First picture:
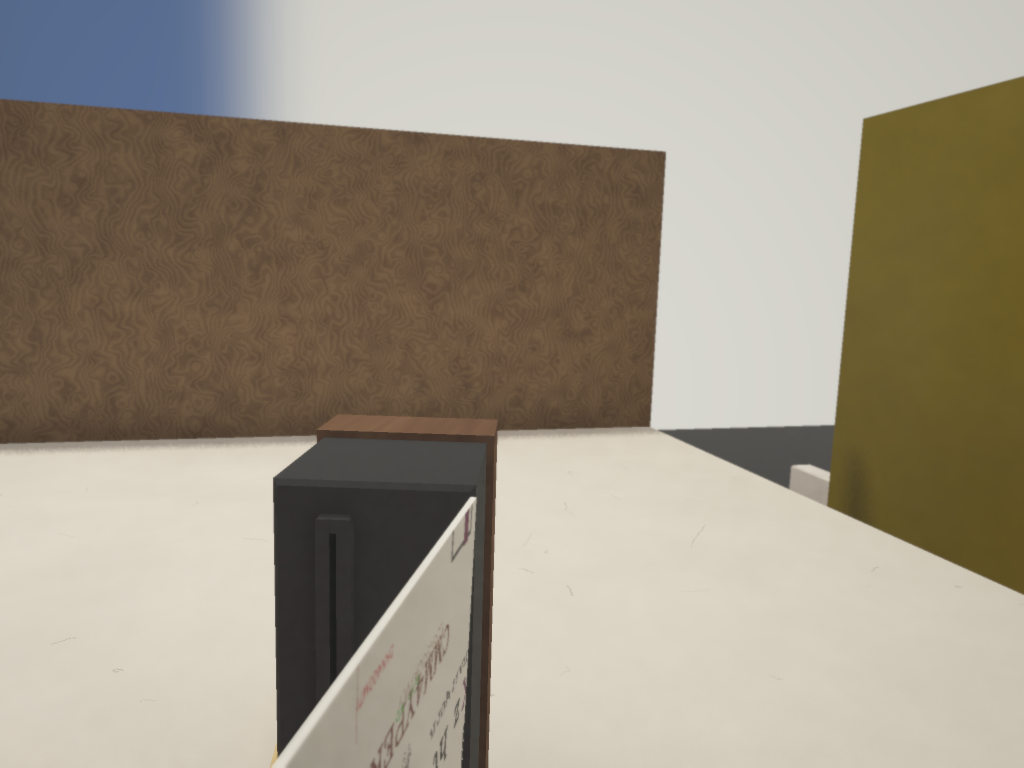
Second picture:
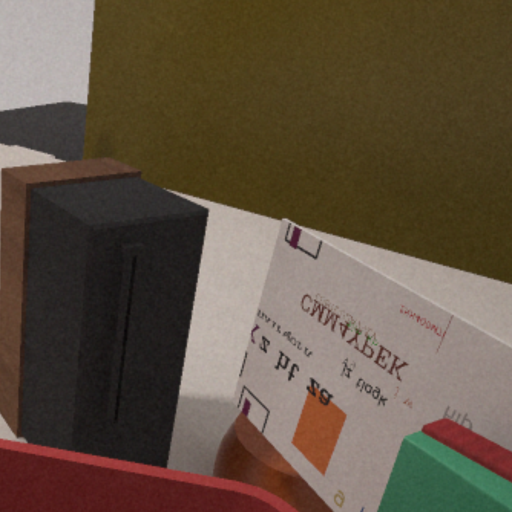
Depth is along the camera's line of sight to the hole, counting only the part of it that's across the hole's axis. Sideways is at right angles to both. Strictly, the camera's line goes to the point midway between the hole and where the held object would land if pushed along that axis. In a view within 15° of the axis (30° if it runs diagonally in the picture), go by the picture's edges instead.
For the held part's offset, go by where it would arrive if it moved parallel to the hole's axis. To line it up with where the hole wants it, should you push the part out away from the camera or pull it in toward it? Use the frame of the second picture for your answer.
Pull in

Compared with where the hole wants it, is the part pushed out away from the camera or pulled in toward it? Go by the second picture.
Pushed out

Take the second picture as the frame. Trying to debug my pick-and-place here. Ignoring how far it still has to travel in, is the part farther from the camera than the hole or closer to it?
Farther

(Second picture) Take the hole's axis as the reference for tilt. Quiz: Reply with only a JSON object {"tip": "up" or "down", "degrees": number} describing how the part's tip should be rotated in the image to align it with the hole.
{"tip": "down", "degrees": 7}

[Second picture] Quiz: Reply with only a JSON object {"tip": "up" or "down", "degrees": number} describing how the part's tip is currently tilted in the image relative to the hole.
{"tip": "up", "degrees": 7}

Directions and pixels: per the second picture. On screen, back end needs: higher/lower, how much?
Higher, 7°

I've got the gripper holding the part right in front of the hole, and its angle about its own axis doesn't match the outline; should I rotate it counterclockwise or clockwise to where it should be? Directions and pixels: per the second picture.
Rotate it 2° counterclockwise.

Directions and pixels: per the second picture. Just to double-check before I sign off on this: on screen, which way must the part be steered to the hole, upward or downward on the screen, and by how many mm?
Downward, 26.9 mm

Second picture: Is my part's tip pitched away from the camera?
Yes.
